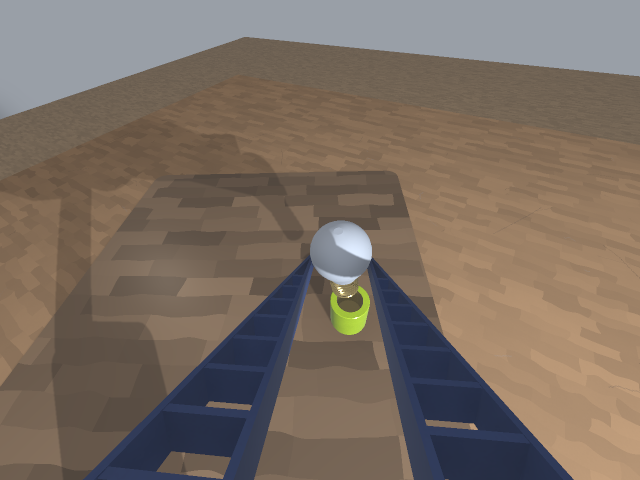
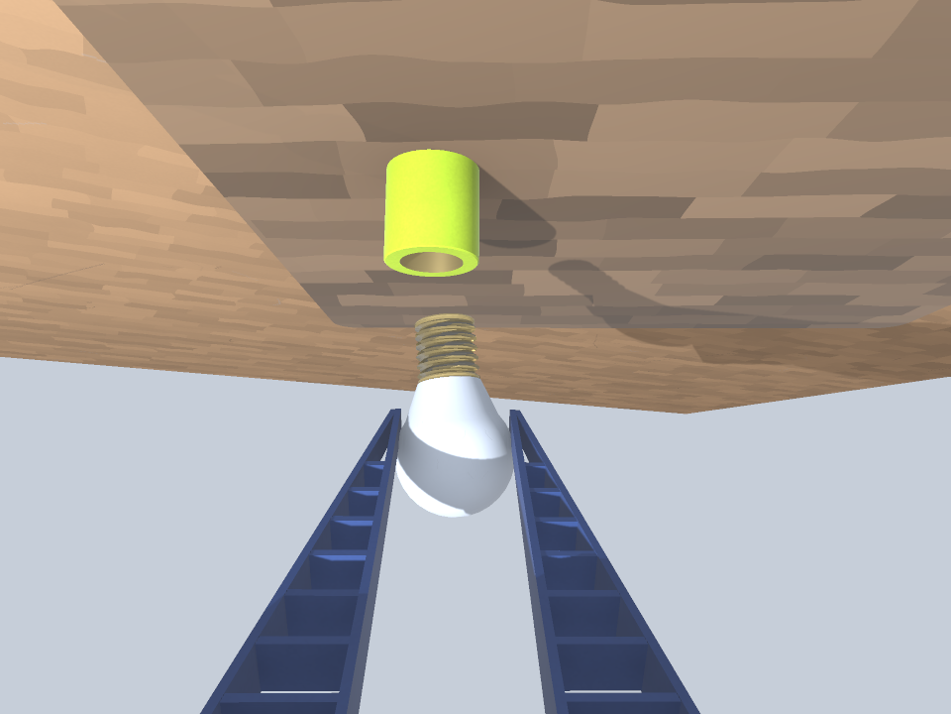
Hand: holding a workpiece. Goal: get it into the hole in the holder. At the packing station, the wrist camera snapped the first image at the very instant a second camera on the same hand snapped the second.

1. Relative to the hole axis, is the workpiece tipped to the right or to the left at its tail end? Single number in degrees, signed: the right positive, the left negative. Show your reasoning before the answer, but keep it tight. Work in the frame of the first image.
Leading end at (344, 286)
50 mm back along its center line: (338, 233)
If it were straight, that would be at (348, 231)
The difference has a component of 9.3 px to the left
At about 2.14 px/mm, that's 9.3 / 2.14 = 4.3 mm
Its tail end leans asin(4.3 / 50) = 5° that way, so its leading end points to the right
Answer: -5

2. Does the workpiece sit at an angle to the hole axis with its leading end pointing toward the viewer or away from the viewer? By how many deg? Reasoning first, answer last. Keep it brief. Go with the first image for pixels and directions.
Leading end at (344, 286)
50 mm back along its center line: (338, 233)
If it were straight, that would be at (348, 231)
The difference has a component of 2.8 px toward the viewer
At about 1.57 px/mm, that's 2.8 / 1.57 = 1.8 mm
Its tail end leans asin(1.8 / 50) = 2° that way, so its leading end points away from the viewer
Answer: Away, 2 deg
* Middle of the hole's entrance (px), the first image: (349, 299)
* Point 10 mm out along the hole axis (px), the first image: (350, 292)
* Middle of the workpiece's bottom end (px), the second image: (444, 321)
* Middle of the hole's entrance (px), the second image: (431, 262)
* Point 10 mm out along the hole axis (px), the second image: (430, 297)
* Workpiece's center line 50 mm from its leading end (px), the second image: (459, 509)
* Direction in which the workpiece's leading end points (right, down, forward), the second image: [-0.08, -0.97, 0.22]
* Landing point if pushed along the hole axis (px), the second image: (445, 263)
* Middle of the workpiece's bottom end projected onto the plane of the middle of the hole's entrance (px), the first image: (344, 299)

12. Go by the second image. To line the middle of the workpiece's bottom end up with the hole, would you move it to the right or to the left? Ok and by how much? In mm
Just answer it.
Left, 3.8 mm

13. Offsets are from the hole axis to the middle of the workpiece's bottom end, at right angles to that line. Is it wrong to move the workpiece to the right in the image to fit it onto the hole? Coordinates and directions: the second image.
Yes
